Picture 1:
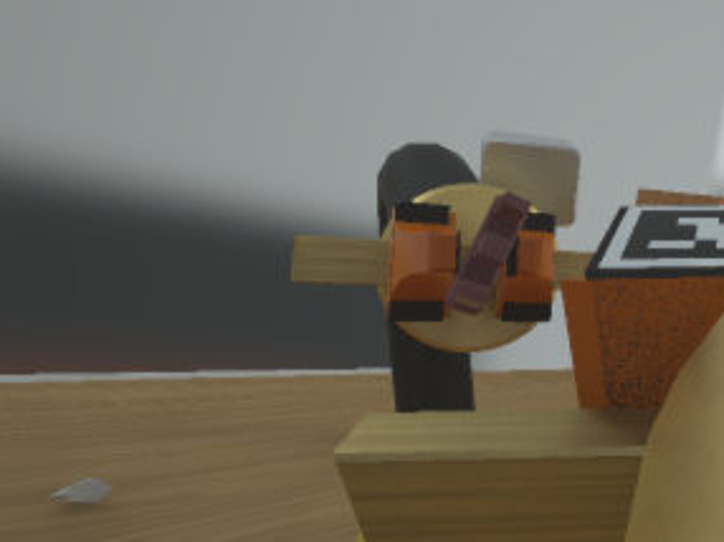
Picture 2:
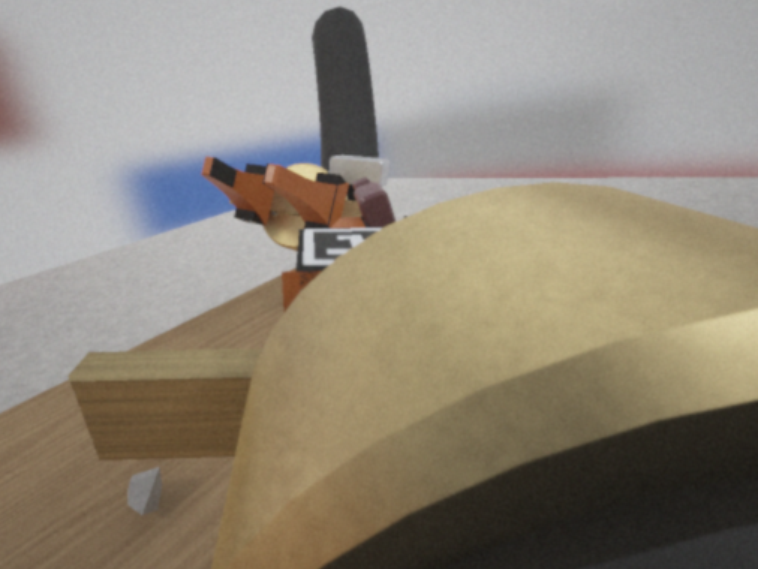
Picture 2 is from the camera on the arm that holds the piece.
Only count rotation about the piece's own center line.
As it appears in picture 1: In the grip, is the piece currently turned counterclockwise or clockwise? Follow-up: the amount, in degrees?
21° clockwise

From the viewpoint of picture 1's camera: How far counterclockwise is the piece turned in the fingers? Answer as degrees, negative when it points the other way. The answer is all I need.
-21

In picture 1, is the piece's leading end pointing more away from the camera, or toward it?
Toward

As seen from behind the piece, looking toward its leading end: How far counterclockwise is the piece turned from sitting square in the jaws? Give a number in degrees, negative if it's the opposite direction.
+21
